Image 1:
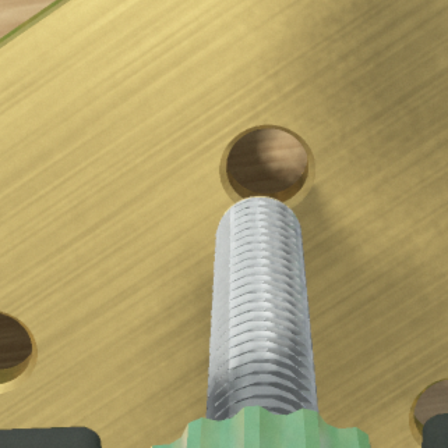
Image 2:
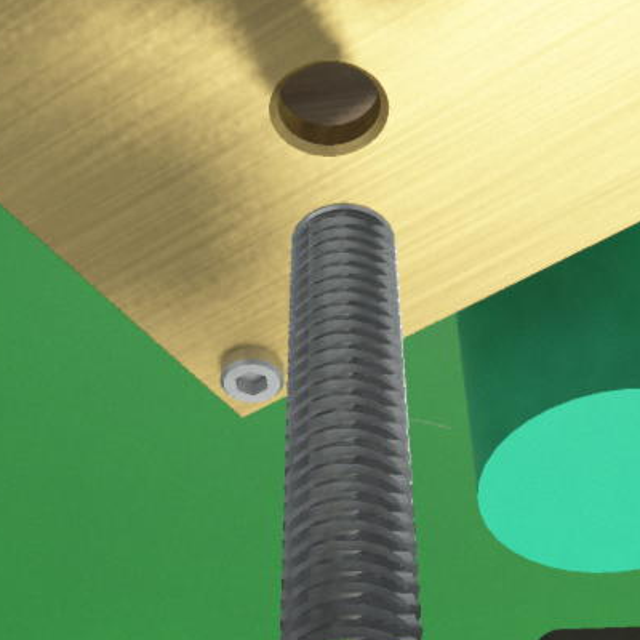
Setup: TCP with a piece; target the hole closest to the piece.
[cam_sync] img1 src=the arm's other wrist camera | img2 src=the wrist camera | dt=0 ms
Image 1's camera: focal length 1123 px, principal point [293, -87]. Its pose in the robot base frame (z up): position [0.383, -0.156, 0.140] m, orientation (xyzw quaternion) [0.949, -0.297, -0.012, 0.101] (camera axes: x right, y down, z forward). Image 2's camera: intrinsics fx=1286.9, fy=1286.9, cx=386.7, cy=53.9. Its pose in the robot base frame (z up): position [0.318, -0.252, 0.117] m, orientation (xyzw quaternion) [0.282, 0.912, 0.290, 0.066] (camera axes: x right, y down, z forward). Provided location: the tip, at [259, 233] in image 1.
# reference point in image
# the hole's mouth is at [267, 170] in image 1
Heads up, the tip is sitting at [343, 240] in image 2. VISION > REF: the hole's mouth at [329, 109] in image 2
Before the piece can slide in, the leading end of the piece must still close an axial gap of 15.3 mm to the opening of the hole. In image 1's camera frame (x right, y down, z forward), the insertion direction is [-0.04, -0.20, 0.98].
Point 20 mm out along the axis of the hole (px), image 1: [270, 266]
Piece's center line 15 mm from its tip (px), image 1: [260, 326]
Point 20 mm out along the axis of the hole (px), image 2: [330, 277]
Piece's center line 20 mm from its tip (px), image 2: [347, 458]
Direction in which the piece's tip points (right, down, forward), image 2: [-0.04, -0.56, 0.83]
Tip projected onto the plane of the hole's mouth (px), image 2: [341, 116]
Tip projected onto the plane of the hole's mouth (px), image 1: [258, 163]

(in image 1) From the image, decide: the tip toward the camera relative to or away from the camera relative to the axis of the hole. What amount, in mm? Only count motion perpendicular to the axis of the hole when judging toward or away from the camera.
0.7 mm toward

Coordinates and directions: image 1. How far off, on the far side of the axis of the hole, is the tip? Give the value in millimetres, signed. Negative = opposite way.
-0.7

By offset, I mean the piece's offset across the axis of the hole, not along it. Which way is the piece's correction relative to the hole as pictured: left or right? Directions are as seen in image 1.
Right

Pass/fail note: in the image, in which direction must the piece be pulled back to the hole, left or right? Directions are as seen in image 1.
Right

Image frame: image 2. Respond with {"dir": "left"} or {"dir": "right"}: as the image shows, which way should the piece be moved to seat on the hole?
{"dir": "left"}

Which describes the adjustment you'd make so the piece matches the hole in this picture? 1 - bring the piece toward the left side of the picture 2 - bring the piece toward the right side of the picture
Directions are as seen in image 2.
1
